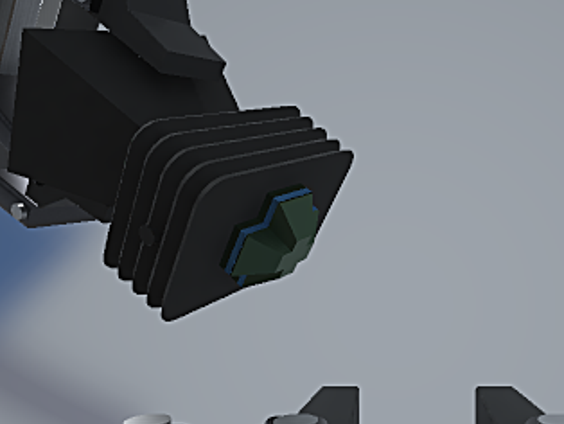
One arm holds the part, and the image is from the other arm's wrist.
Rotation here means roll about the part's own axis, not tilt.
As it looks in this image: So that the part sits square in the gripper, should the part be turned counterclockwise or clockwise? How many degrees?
Clockwise, 8.8°
